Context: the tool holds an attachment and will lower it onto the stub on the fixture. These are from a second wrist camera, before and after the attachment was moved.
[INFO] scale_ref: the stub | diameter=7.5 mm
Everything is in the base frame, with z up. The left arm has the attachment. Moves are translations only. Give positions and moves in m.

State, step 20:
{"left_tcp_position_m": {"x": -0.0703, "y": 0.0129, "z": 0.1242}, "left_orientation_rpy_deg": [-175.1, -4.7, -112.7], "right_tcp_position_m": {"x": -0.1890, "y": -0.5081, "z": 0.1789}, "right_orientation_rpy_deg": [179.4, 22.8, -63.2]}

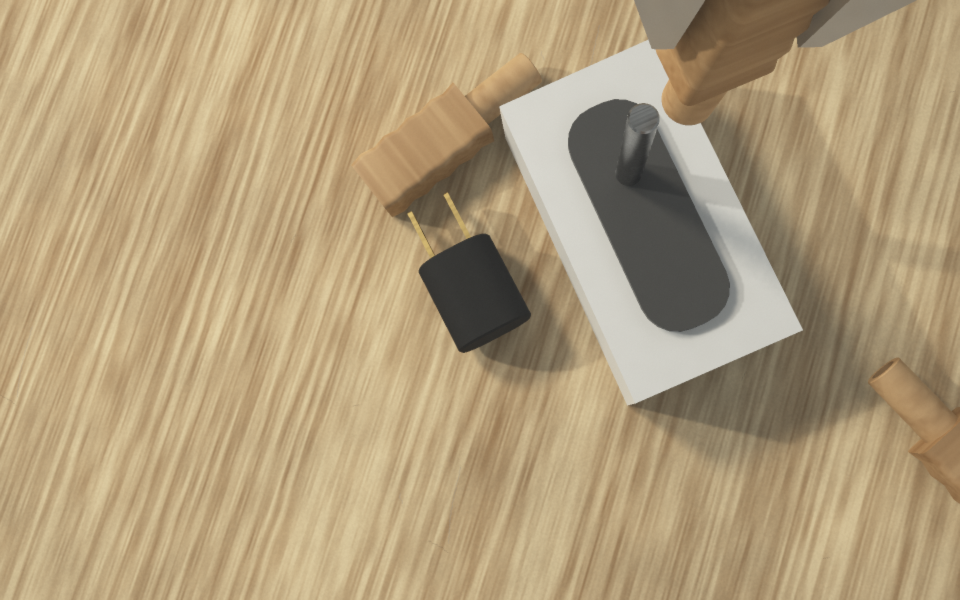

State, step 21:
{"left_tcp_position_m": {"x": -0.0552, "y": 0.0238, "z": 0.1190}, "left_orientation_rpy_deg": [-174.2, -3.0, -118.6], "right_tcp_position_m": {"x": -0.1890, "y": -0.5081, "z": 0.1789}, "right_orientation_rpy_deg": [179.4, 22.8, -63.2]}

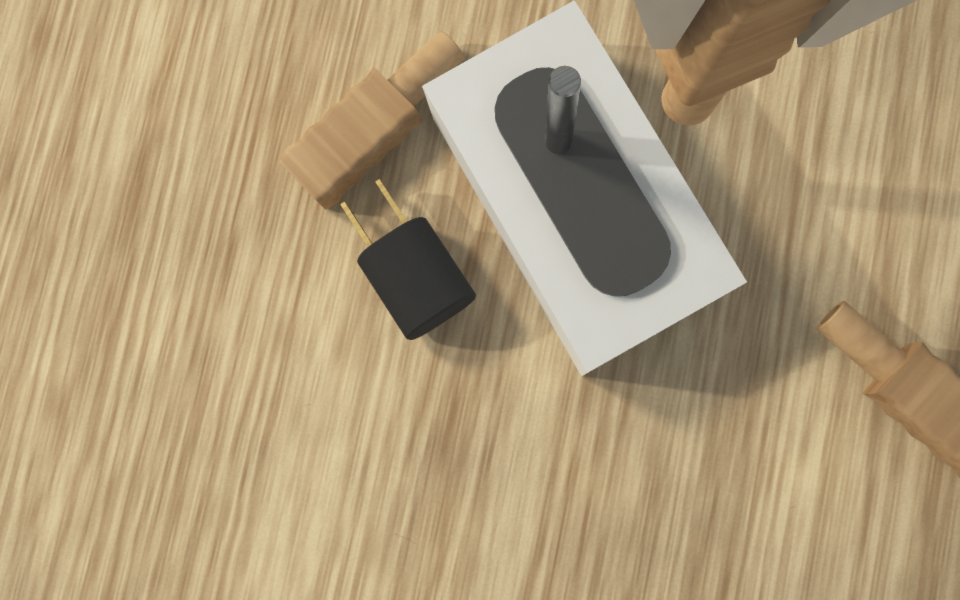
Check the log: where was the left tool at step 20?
{"x": -0.0703, "y": 0.0129, "z": 0.1242}
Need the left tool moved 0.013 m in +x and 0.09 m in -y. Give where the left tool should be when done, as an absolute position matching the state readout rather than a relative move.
{"x": -0.0422, "y": -0.0662, "z": 0.1190}
